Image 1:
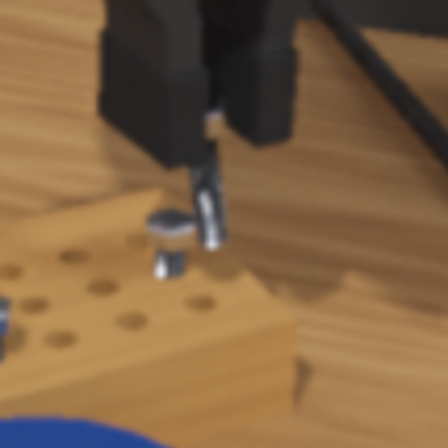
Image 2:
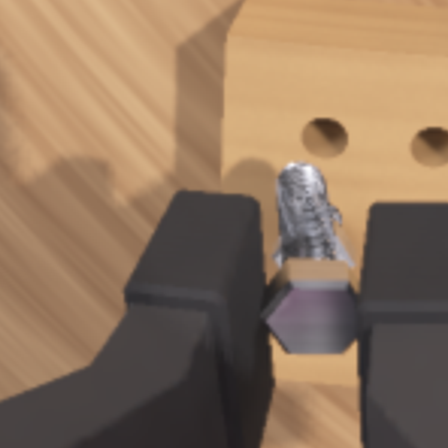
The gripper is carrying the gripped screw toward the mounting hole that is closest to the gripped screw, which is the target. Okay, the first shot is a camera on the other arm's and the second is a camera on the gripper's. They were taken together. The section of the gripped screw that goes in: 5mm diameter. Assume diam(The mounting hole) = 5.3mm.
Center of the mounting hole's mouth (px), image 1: (200, 303)
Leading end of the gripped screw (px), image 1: (212, 239)
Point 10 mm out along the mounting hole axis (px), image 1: (202, 249)
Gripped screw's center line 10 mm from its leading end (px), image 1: (206, 185)
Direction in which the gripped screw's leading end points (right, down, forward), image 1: [0.12, 0.77, 0.62]
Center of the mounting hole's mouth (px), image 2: (324, 138)
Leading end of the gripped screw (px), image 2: (300, 181)
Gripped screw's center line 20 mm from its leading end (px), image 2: (313, 293)
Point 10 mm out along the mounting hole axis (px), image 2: (317, 179)
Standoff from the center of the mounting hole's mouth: 11.7 mm
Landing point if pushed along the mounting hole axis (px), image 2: (311, 133)
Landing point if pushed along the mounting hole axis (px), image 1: (210, 302)

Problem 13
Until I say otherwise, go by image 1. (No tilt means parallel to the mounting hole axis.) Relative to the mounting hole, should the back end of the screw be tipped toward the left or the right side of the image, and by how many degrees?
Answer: Toward the right side, 7 degrees

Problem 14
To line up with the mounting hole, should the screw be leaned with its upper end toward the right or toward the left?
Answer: Its upper end should be leaned toward the right.

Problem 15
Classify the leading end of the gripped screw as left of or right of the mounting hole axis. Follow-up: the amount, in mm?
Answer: Right, 1.6 mm

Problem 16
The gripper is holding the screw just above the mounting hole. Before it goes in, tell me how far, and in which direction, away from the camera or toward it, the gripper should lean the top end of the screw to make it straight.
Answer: 5 degrees, away from the camera

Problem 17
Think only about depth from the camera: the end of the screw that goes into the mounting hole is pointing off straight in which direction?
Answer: Away from the camera
